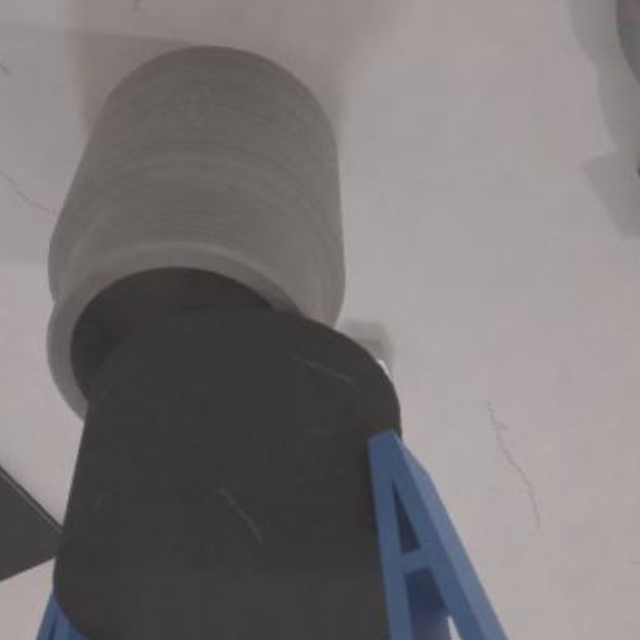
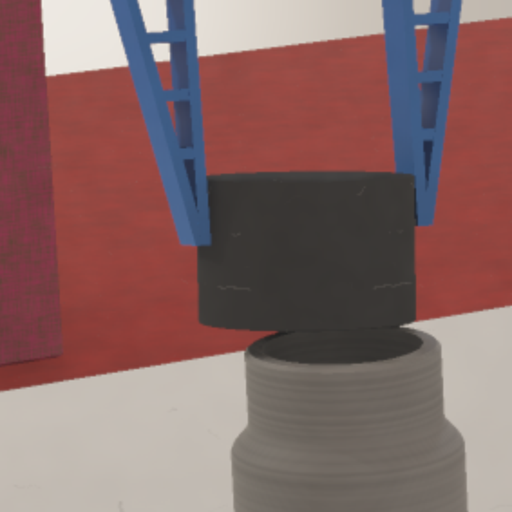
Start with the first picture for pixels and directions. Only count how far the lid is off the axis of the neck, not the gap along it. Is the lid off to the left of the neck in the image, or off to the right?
It's off to the right.
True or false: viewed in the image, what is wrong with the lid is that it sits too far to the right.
True
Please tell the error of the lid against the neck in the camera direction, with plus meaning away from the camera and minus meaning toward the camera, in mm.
+6 mm
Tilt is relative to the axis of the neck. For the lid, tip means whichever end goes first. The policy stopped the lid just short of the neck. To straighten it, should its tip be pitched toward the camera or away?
Its tip should be pitched away from the camera.
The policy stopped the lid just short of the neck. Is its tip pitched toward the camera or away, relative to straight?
Its tip is pitched toward the camera.
